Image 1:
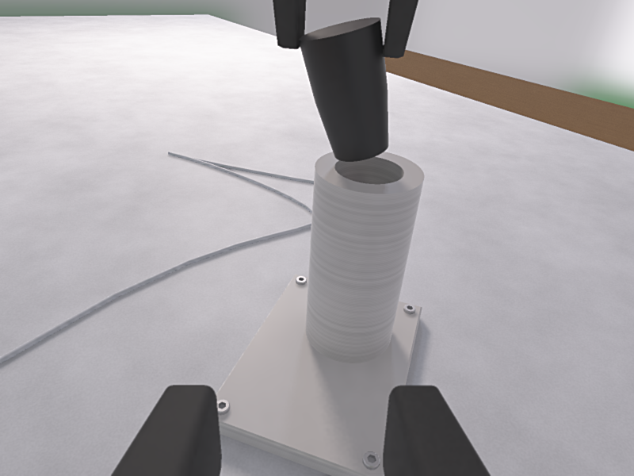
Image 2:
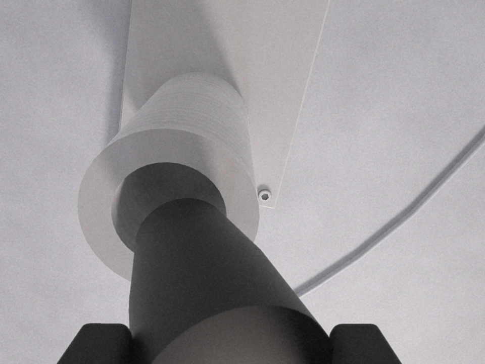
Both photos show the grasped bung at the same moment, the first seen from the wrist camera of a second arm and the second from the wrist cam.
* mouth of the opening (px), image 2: x=169, y=216
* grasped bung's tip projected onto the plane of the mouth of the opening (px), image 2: x=186, y=228
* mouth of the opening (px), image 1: x=369, y=169
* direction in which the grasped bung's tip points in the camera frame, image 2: [-0.30, -0.35, 0.89]
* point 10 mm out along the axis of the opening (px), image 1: x=372, y=141
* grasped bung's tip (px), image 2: x=183, y=241
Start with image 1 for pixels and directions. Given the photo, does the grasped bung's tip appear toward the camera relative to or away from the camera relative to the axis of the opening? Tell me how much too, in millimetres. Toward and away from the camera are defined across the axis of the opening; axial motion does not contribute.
3 mm away
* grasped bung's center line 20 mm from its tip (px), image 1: x=350, y=91
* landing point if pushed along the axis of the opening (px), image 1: x=359, y=164
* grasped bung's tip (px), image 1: x=361, y=149
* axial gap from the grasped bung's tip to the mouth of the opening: 5 mm
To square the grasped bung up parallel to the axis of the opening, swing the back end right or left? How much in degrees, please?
16.3 degrees right
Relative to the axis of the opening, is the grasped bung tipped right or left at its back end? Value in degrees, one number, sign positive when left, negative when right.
16.3
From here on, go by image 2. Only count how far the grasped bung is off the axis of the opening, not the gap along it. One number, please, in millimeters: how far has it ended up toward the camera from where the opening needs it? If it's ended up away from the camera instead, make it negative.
-2 mm
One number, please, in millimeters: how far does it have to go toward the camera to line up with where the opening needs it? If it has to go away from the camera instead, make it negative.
+2 mm
